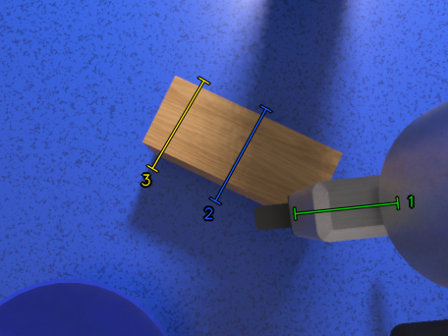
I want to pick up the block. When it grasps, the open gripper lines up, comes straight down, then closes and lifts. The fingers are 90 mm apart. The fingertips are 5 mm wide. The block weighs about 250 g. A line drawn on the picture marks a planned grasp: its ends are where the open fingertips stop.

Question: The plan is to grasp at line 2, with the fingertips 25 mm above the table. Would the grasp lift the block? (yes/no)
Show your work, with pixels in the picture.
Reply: Open fingertips: (215, 201) and (266, 108)
Way in: clear.
The fingers overlap it by 24 mm from their tips.
Width at the pads: 58 mm
Once gripped, the pads press on it head-on.
Weight: about 250 g
Center of mass: (240, 153), 1 mm horizontally from the middle of where it's gripped
The pads can hold that.
Answer: yes
